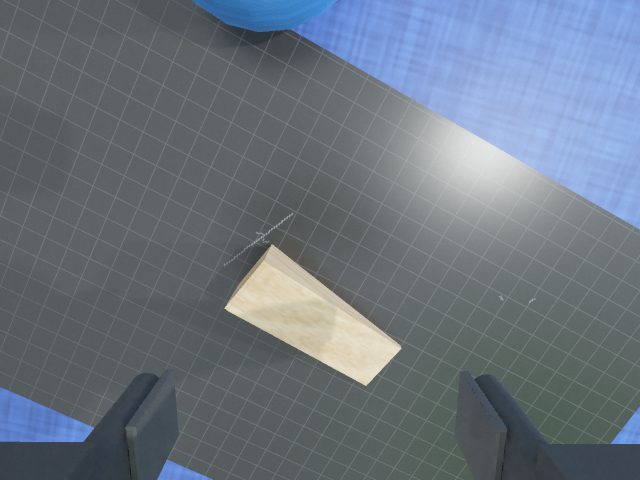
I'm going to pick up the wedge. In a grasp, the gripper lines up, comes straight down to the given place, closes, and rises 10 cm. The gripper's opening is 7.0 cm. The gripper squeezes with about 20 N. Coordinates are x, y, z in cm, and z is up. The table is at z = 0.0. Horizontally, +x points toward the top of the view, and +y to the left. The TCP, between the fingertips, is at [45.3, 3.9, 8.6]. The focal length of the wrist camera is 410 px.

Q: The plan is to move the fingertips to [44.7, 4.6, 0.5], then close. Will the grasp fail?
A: No.
